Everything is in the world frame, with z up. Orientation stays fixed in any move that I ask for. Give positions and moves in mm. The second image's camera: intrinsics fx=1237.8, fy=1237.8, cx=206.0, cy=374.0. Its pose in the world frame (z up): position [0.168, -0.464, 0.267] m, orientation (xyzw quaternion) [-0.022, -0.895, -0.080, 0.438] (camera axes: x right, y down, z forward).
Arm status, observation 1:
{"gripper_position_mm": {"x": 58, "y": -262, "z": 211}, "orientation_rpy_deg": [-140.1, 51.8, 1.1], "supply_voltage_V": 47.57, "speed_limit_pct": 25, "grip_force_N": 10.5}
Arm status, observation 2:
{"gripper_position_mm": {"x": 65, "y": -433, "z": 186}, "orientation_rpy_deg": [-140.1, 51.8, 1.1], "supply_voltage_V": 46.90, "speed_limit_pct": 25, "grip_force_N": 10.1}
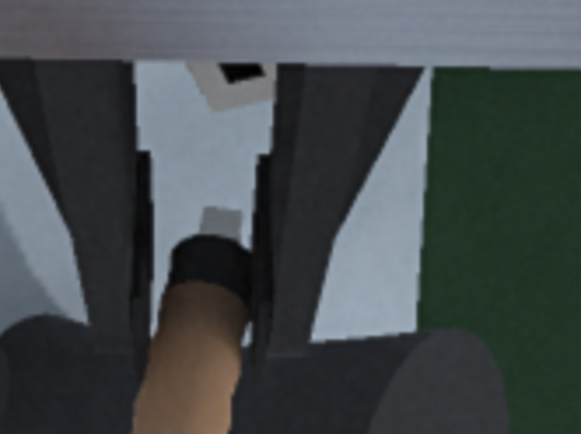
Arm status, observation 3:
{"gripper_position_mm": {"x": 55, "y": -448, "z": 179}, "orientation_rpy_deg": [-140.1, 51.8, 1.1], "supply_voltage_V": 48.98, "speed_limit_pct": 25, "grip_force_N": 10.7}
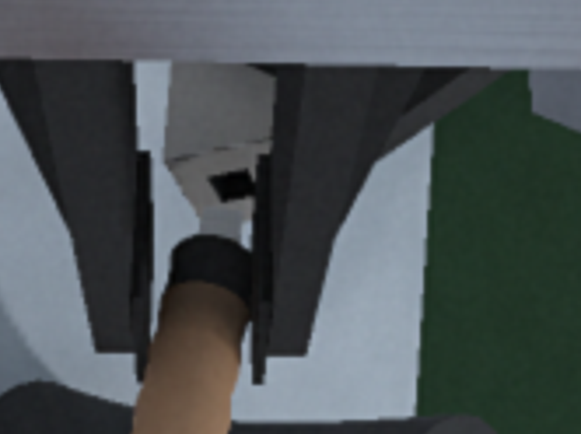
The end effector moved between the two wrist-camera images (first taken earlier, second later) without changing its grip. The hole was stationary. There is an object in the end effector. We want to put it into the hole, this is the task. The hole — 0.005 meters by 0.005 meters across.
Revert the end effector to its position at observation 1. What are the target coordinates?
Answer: {"x": 58, "y": -262, "z": 211}
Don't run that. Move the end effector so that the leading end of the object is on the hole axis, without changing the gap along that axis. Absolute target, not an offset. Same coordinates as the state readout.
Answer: {"x": 56, "y": -450, "z": 181}
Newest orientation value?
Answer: [-140.1, 51.8, 1.1]
